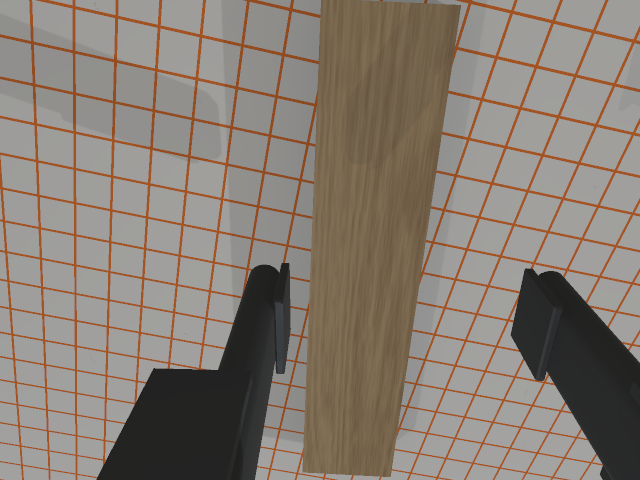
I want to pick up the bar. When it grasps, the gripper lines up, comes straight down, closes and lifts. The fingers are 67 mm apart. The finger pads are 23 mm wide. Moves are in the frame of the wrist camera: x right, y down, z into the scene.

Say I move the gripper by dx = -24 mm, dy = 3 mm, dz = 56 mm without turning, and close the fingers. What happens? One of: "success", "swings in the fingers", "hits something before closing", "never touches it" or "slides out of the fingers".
hits something before closing

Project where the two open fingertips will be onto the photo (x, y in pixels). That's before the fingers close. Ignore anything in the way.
(241, 286) and (403, 290)
